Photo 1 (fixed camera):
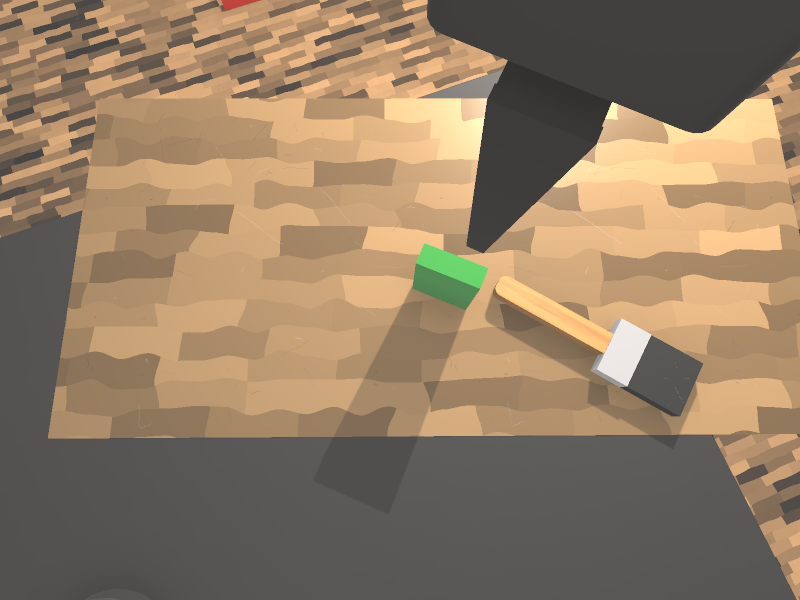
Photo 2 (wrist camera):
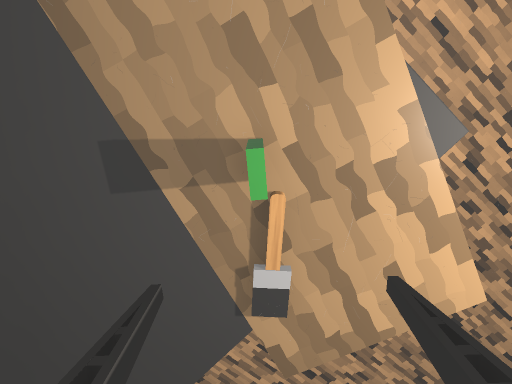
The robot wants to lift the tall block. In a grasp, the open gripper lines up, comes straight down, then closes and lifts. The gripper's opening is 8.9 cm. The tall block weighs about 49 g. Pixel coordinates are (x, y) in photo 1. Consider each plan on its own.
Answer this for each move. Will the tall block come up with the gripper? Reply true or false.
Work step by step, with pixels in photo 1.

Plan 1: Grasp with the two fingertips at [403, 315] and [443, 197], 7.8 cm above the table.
Way in: clear.
Between the pads: nothing. They close 0.7 cm short of it.
Answer: false

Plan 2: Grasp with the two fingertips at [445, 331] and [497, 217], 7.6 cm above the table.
Way in: clear.
Between the pads: nothing. They close 0.5 cm short of it.
Answer: false
